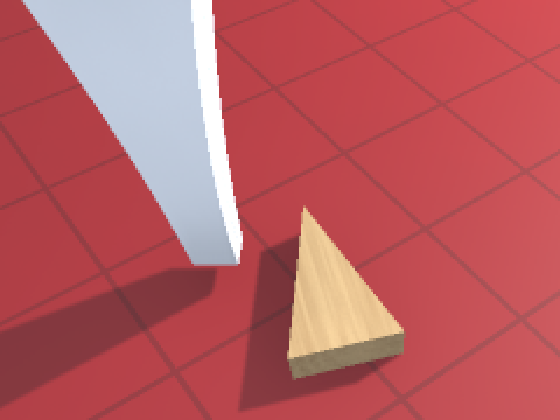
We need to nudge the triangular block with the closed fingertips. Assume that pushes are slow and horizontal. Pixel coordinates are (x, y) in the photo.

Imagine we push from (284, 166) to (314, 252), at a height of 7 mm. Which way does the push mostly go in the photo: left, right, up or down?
down

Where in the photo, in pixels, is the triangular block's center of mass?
(332, 305)

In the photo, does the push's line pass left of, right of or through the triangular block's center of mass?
Through it

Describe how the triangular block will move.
It slides along with almost no turn.
